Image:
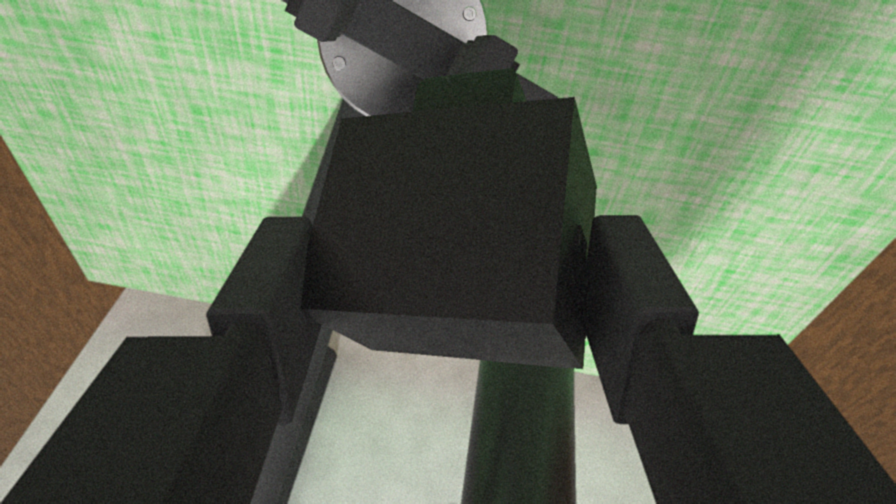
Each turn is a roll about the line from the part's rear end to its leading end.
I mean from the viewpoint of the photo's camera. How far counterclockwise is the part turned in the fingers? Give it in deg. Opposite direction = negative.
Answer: +20

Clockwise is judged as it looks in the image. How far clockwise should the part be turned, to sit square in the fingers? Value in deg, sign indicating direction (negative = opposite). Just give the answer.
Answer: +20

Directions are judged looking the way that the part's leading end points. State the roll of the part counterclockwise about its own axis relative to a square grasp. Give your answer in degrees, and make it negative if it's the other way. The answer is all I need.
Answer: +20

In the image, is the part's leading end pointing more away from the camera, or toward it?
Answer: away

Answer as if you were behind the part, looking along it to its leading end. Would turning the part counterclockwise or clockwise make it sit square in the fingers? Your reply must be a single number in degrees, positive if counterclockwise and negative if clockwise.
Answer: -20
